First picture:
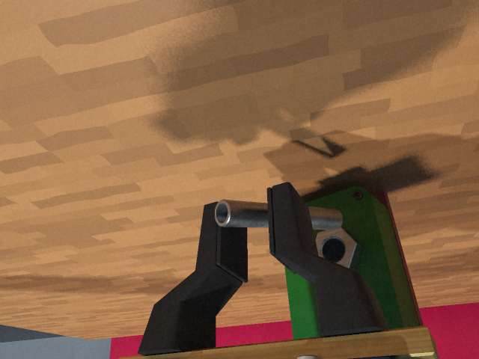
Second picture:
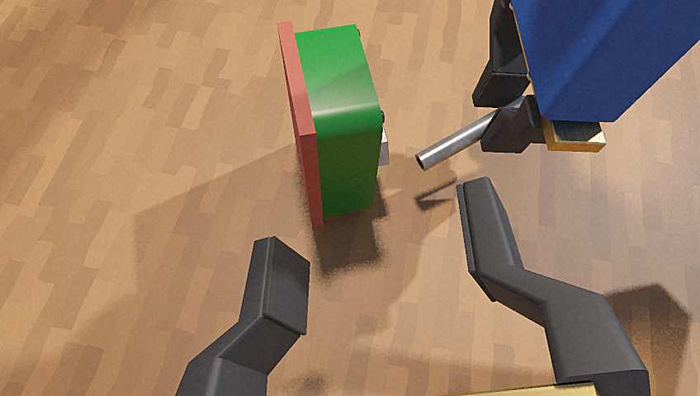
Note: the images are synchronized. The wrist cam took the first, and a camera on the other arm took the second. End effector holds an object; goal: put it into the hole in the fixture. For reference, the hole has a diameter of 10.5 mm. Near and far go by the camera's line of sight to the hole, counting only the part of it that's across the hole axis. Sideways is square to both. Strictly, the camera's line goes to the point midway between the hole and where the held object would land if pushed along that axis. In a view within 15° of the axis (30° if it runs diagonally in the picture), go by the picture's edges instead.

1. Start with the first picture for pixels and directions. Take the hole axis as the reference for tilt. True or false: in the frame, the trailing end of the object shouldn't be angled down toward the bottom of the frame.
True
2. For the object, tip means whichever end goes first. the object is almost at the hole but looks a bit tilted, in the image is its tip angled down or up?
its tip is angled up.
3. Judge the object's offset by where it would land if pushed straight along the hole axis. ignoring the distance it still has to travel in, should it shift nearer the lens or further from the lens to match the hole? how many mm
further from the lens, 2 mm
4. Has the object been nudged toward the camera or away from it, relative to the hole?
Toward it
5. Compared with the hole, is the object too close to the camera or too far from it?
Too close
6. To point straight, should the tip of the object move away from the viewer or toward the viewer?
away
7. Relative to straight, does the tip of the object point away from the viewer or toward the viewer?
toward
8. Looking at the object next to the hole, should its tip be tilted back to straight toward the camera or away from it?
Its tip should be tilted back away from the camera.
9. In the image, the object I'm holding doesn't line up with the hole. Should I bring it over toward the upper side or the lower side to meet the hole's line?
lower
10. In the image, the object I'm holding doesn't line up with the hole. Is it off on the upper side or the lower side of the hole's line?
upper
